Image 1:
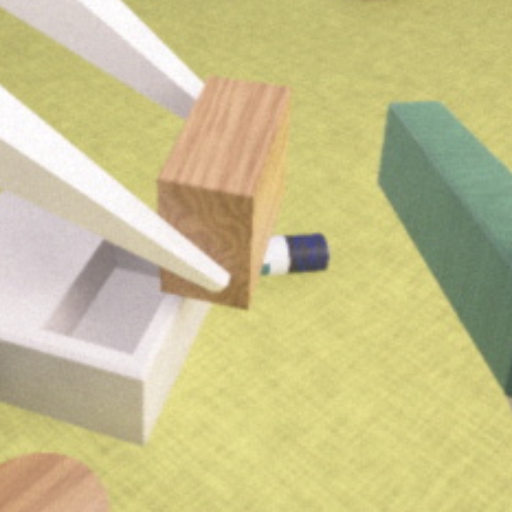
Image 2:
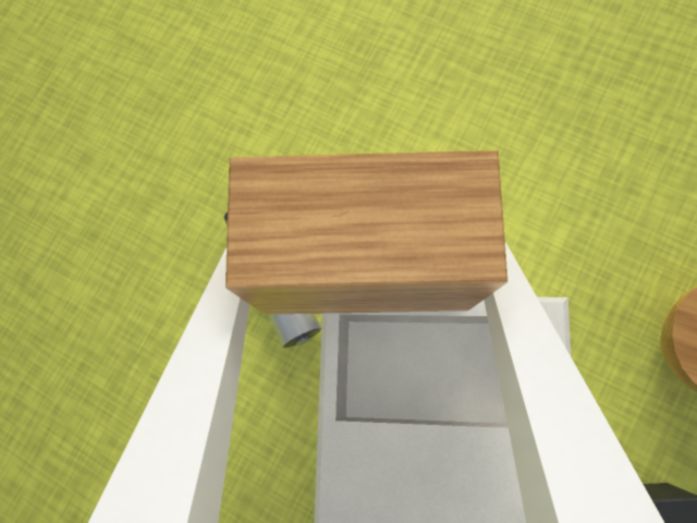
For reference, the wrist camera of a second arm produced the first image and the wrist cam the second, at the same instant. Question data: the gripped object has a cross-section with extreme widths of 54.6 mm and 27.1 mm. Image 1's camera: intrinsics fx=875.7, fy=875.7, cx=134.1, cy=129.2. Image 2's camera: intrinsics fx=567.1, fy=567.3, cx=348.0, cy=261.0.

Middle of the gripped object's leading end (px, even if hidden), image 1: (226, 241)
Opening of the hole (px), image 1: (122, 282)
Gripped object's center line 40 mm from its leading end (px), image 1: (228, 142)
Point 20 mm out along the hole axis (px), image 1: (122, 232)
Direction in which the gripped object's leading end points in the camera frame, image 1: [0.04, 0.81, 0.59]
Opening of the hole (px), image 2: (439, 369)
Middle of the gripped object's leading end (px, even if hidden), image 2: (365, 263)
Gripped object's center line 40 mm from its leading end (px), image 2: (364, 223)
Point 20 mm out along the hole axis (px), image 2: (441, 367)
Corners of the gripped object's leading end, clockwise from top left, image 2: (268, 220), (460, 215), (466, 309), (267, 312)
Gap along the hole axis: 10 mm
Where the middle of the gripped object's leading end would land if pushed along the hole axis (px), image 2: (368, 270)
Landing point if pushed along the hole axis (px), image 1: (224, 265)
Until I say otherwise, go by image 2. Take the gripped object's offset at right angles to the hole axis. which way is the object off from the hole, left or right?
left
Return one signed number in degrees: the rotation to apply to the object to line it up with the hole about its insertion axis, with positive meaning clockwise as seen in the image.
3
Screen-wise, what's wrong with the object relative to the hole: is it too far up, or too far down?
It's too far up on the screen.
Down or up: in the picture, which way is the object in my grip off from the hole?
up
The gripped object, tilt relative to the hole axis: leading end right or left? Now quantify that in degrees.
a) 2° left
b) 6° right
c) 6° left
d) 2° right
c
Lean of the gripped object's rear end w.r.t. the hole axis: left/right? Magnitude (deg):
Right, 6°
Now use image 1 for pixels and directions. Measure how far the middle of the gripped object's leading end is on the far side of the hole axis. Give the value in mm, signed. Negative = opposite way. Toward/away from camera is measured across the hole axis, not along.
+11
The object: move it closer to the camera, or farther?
Closer
